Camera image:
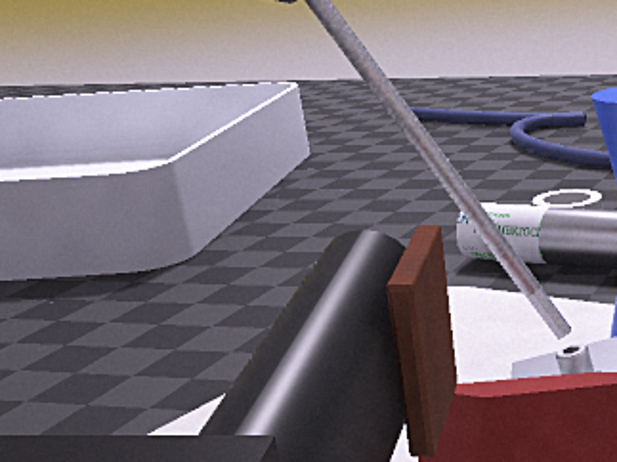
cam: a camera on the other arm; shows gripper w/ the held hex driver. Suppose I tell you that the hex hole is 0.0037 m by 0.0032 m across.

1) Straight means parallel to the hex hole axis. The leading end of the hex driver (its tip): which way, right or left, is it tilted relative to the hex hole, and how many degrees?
Right, 20°
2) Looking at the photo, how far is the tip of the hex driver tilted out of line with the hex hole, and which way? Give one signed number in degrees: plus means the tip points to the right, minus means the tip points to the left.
20°
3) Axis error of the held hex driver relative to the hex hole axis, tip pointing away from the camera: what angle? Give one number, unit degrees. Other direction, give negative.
-6
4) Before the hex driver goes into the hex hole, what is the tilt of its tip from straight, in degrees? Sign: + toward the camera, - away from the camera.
+6°
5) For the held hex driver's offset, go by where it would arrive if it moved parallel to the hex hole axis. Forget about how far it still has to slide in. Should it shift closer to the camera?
No
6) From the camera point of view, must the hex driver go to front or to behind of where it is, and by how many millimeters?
To behind, 2.4 mm
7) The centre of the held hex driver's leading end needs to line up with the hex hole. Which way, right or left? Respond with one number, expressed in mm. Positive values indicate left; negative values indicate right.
-0.3
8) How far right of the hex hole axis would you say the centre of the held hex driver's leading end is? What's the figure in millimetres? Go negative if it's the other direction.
-0.3
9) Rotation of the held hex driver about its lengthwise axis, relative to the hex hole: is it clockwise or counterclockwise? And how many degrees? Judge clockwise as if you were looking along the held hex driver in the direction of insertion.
Unclear from this view: probably between 39° clockwise and 9° counterclockwise. A closer look or another angle would help.
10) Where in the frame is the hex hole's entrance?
(571, 349)
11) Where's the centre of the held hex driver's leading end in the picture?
(565, 334)
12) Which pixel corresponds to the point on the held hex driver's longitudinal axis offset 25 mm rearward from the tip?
(483, 224)
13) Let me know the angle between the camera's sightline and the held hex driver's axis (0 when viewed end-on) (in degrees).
75
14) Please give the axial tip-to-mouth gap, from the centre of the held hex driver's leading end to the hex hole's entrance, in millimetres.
4.2
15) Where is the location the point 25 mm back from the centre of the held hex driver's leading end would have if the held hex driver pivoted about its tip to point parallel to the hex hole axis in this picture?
(529, 205)
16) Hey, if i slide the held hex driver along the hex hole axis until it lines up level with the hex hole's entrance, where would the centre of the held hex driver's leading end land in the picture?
(571, 354)
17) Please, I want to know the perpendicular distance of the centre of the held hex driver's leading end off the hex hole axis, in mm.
2.4
